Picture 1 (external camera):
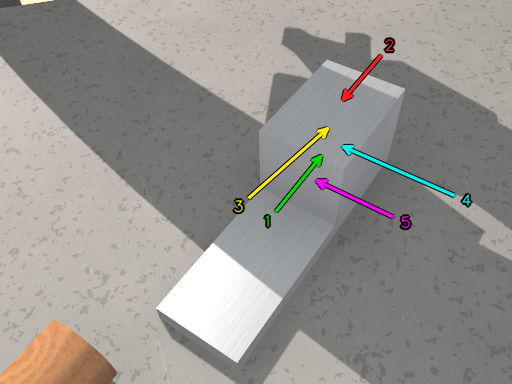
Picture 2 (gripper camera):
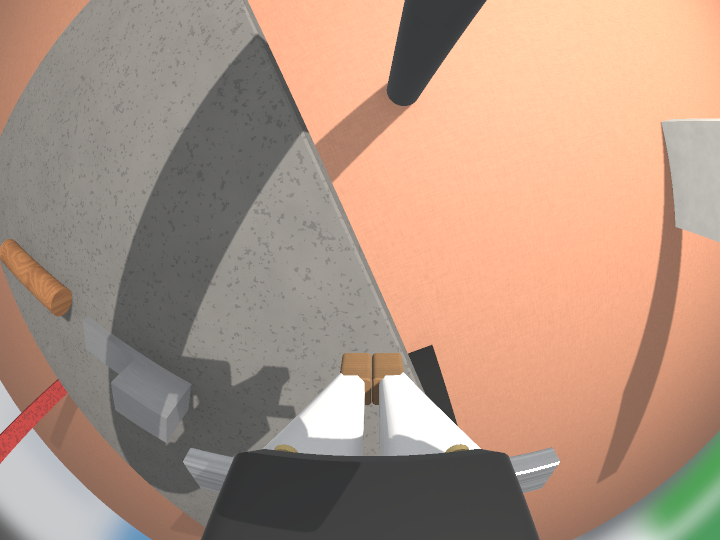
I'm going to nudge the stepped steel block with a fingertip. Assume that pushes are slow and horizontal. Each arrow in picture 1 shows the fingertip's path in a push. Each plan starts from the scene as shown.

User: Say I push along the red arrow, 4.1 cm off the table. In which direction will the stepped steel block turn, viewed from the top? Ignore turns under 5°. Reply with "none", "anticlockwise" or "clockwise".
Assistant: none

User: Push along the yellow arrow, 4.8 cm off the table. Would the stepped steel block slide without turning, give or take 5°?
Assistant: Yes
